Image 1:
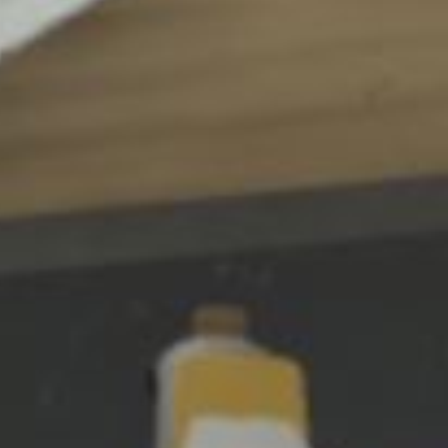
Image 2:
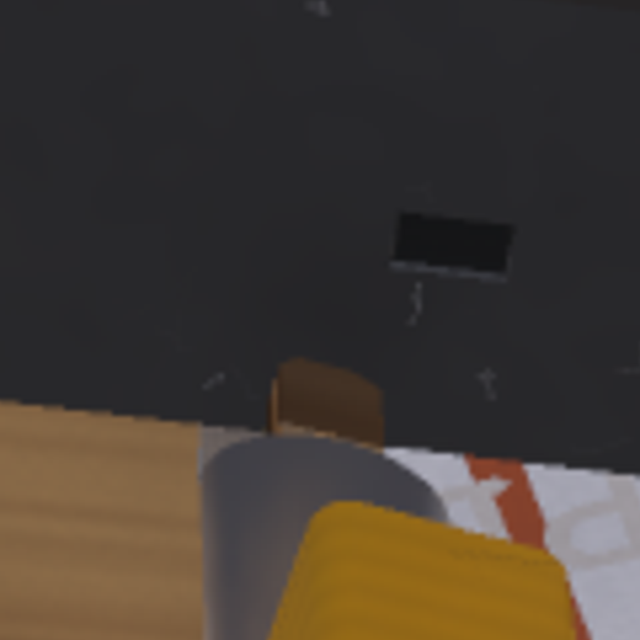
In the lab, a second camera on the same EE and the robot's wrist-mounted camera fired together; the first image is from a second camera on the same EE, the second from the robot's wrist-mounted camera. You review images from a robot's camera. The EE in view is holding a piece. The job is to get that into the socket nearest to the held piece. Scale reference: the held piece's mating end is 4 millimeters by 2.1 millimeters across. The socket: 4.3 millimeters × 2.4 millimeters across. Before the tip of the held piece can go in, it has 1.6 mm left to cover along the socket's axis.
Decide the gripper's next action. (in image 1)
Tilt the piece's tail end 14° up in the image, pivoting on its leading end. Twist it 9° counterclockwise, as seen from its tail end. Move the piece 3 mm left and 6 mm down in the image. Then push it straight in.
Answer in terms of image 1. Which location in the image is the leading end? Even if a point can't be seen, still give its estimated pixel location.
[219, 313]
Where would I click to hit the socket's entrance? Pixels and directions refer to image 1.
[176, 384]
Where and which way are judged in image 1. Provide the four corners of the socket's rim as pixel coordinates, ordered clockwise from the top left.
[149, 372], [201, 367], [204, 395], [152, 400]
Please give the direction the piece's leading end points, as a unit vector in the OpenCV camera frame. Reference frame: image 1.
[-0.01, -0.35, 0.94]
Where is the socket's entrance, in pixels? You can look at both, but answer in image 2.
[453, 246]
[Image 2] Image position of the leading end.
[322, 377]
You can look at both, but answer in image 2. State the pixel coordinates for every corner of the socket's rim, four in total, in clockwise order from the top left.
[401, 215], [515, 229], [503, 277], [392, 264]
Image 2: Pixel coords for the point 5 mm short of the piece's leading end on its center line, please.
[324, 440]
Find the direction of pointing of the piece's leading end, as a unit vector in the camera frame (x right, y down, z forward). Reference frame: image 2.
[0.00, -0.58, 0.82]
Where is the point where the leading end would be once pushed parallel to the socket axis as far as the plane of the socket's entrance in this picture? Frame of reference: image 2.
[324, 350]
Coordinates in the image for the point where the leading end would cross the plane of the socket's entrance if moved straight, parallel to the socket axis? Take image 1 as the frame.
[219, 309]
